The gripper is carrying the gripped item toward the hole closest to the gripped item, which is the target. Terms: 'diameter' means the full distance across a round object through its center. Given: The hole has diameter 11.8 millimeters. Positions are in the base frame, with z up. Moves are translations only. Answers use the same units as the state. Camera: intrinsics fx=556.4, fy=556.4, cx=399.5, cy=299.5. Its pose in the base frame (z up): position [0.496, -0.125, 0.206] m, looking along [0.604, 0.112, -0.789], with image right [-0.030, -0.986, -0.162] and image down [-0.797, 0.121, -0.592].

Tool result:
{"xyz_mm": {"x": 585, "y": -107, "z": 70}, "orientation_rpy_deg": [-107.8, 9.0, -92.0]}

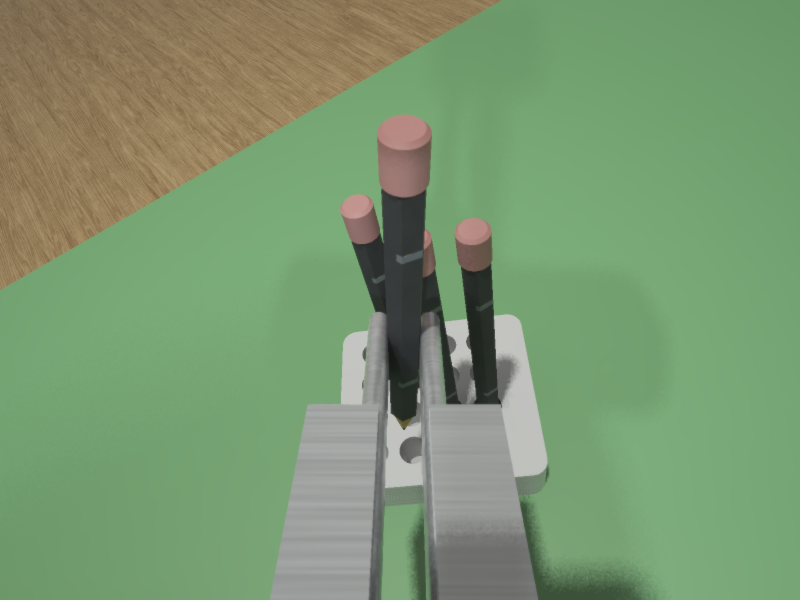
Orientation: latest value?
[-107.8, 9.0, -92.0]
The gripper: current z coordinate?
70 mm
